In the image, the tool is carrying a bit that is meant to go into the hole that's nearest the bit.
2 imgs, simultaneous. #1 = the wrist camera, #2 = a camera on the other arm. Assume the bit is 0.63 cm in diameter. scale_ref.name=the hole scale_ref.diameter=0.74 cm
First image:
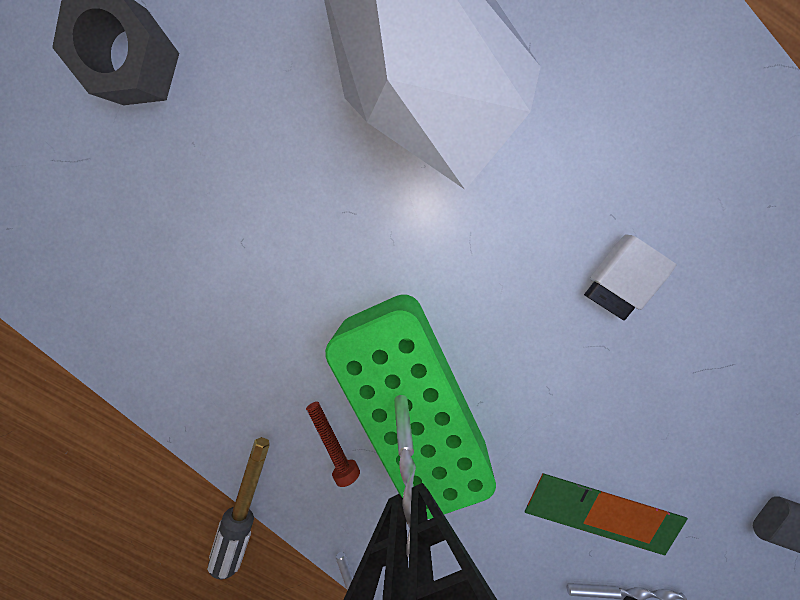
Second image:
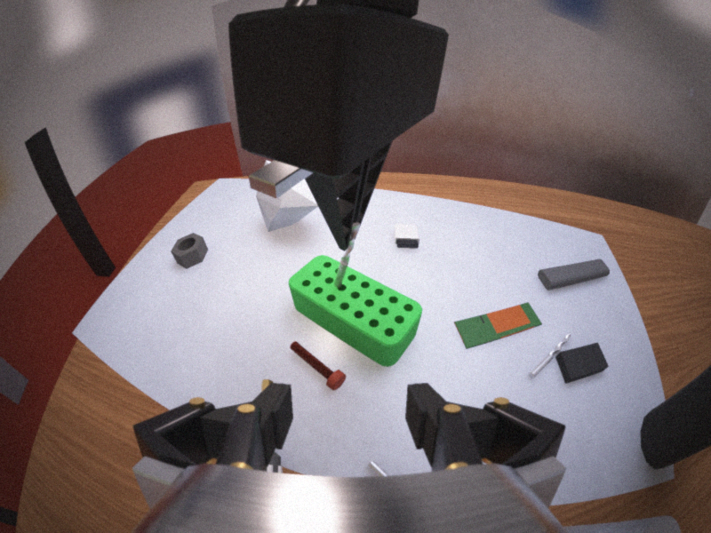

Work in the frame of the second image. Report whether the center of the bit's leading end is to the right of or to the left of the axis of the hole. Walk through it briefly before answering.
Leading end at (337, 284), hole at (341, 287)
Gap along the axis ≈ 0.8 mm
Pushed straight in, it lands at (337, 285)
Its miss has a component of 3.9 px left
Scale that way ≈ 1.24 px/mm
Offset = 3.9 / 1.24 = 3.1 mm
Answer: left

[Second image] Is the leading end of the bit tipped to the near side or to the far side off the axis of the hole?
far side

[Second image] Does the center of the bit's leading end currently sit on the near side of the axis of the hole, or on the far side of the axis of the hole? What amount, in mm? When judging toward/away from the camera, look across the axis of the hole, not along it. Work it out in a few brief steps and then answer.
The second image: leading end at (337, 284), hole at (341, 287)
The first image: leading end at (400, 399), hole at (404, 405)
Let g be the gap along the axis, d the offset away from the second image's camera, and s the offset to the right in the second image
s ≈ -3.1 mm
In the second image it looks 2.6 mm out along the axis: 0.67 g + 0.75 d + 0.01 s = 2.6
In the first image it looks -2.7 mm out along the axis: 0.49 g - 0.83 d + 0.26 s = -2.7
Solving: g = 0.8 mm, d = 2.8 mm
Answer: 2.8 mm to the far side

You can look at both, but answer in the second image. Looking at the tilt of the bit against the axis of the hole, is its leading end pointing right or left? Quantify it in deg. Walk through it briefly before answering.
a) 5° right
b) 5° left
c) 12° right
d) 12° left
Leading end at (337, 284)
50 mm back along its center line: (349, 244)
If it were straight, that would be at (333, 235)
The difference has a component of 15.6 px right
At about 1.48 px/mm, that's 15.6 / 1.48 = 10.5 mm
Its back end leans asin(10.5 / 50) = 12° that way, so its leading end points left
Answer: d
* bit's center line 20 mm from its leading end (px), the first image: (404, 432)
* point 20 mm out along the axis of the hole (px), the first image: (402, 429)
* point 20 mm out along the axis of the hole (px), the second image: (340, 269)
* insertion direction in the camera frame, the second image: [0.03, 0.71, 0.70]
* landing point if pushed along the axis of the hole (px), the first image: (400, 398)

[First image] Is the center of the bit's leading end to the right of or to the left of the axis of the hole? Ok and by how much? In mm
2.2 mm left

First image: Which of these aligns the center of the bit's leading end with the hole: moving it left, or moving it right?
right
